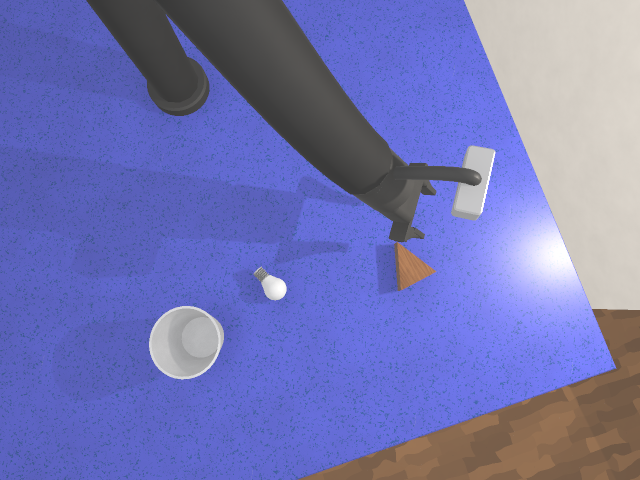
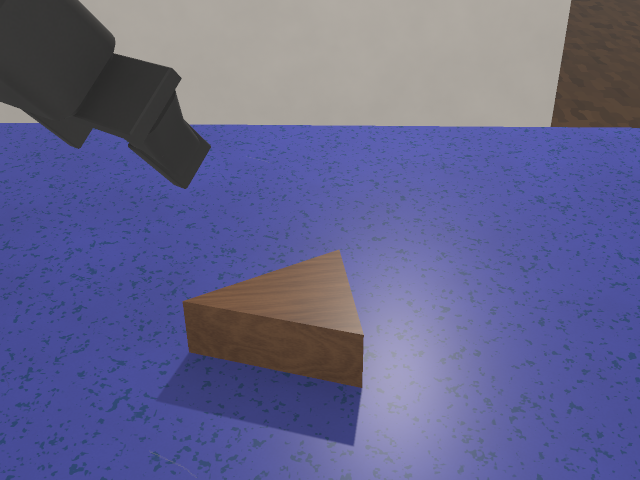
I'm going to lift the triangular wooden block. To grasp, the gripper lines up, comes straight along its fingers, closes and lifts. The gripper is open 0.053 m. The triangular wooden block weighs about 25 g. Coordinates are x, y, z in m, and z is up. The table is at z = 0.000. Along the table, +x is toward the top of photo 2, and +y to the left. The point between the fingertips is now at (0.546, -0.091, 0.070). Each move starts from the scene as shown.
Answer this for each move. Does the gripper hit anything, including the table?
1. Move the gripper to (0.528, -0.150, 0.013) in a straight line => Yes
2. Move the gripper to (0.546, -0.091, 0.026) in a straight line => No
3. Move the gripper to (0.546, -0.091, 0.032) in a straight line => No
